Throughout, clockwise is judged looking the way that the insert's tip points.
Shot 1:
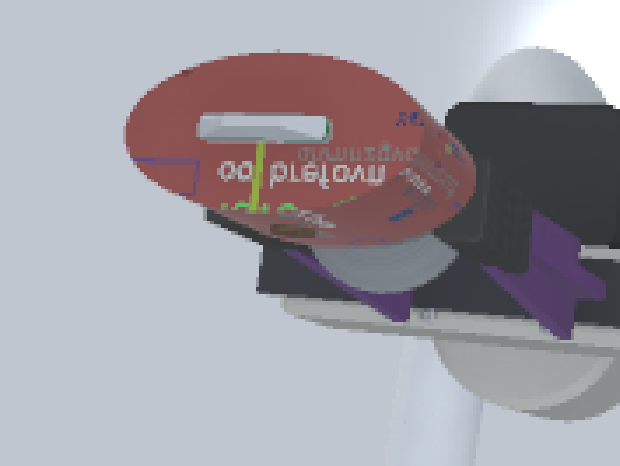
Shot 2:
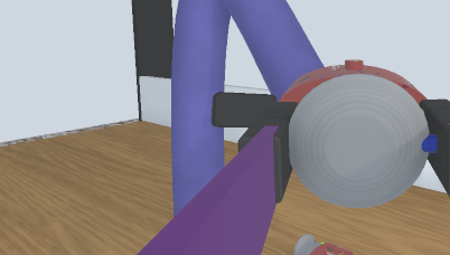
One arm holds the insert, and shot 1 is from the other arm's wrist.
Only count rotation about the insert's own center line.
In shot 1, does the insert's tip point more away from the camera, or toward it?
toward
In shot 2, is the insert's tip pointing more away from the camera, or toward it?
away
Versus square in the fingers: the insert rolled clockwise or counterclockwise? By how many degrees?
clockwise, 2°
